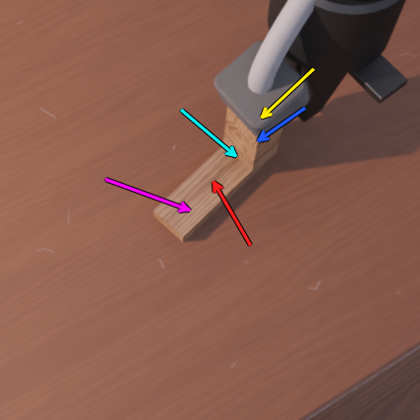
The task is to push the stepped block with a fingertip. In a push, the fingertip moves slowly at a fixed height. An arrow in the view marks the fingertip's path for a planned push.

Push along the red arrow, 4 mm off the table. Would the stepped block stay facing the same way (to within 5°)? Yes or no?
No
